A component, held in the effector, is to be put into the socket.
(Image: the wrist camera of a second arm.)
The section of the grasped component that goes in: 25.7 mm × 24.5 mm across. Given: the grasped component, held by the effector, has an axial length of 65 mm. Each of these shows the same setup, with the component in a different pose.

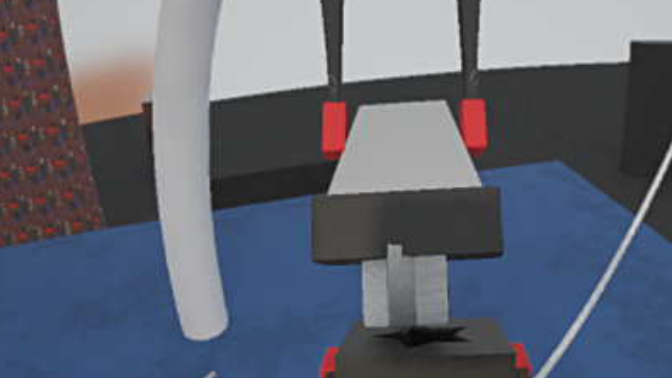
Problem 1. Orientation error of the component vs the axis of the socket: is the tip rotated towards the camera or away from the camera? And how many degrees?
11 degrees towards

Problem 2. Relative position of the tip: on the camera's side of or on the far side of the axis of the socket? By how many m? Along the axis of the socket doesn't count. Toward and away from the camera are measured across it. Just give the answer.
0.0010 m to the far side

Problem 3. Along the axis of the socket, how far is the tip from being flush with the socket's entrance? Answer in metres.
0.0027 m

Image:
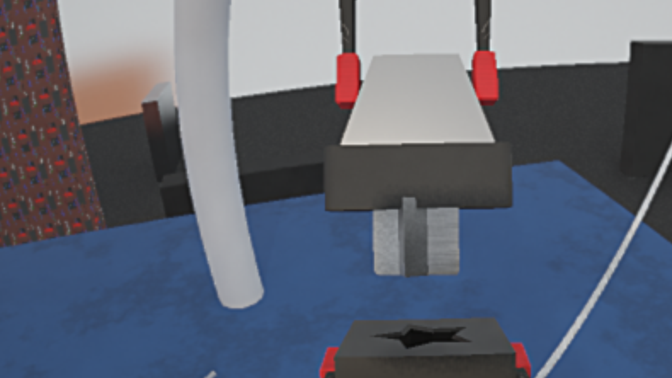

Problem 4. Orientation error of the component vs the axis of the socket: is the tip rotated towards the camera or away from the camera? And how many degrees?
3 degrees towards

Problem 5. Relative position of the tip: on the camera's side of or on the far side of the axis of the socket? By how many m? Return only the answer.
0.0084 m to the far side

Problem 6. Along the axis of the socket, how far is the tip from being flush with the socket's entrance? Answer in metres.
0.0165 m

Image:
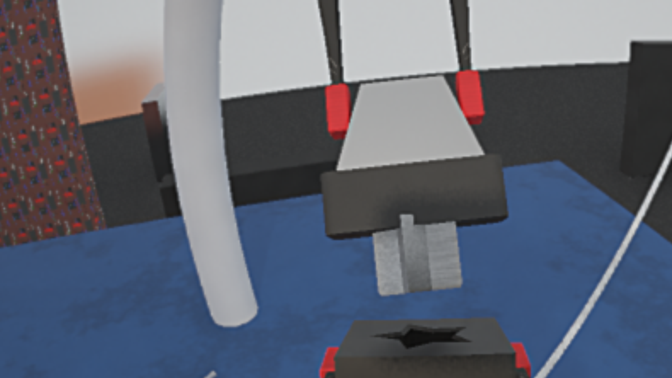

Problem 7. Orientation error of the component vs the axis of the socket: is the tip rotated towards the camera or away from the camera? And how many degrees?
9 degrees towards

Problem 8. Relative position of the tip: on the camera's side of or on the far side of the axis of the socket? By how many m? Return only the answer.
0.0098 m to the far side

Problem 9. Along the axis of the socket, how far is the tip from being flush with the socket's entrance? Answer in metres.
0.0110 m

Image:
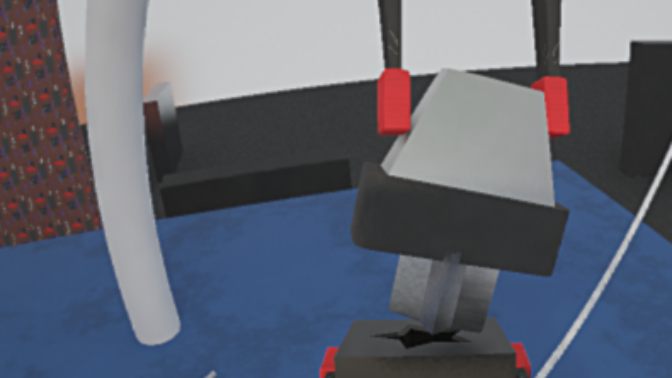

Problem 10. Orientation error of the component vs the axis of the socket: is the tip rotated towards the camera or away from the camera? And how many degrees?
10 degrees away

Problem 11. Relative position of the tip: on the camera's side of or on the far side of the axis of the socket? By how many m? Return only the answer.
0.0049 m to the camera's side

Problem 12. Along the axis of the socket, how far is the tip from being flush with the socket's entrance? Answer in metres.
0.0062 m

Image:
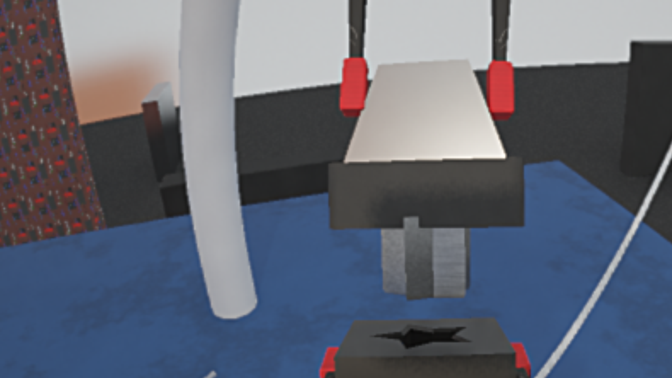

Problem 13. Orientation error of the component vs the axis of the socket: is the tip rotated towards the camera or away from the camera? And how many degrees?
0 degrees

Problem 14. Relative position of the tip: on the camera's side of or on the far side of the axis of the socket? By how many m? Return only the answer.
0.0013 m to the far side

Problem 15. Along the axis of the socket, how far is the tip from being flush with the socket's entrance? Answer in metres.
0.0117 m
